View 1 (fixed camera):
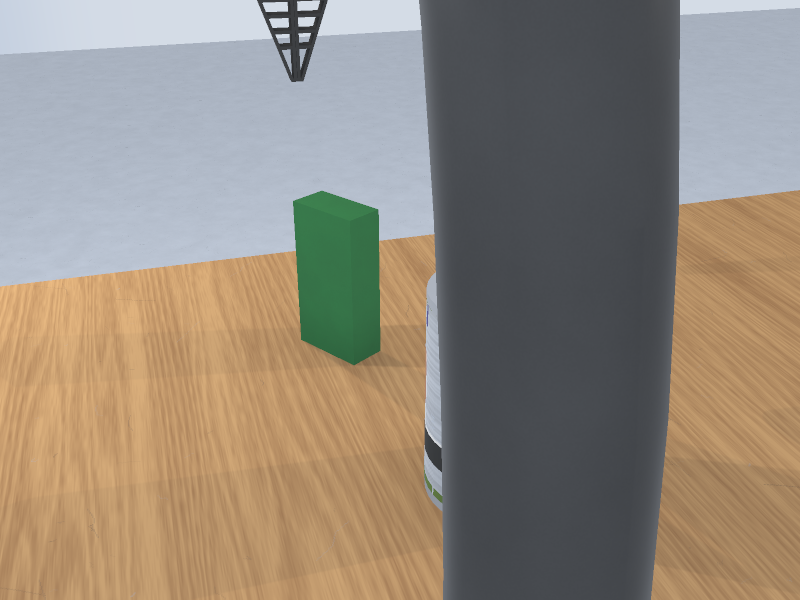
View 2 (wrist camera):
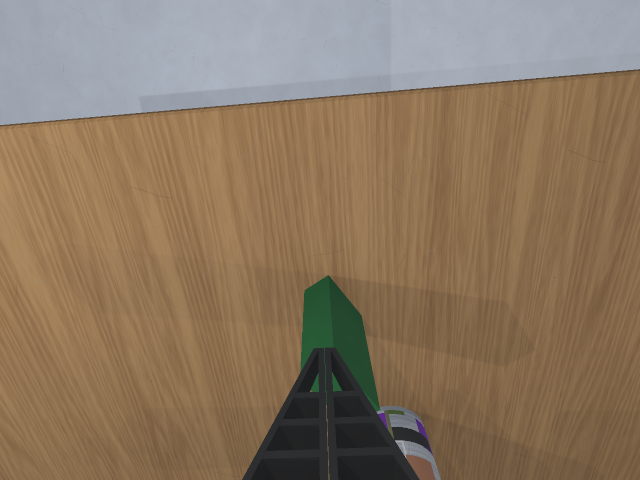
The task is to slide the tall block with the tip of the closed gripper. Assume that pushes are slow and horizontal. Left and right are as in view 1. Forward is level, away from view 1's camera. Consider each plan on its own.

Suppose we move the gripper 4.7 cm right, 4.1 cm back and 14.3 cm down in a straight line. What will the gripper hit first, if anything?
The tall block

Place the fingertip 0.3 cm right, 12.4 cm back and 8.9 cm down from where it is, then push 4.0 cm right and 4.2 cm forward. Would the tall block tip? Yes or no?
Yes
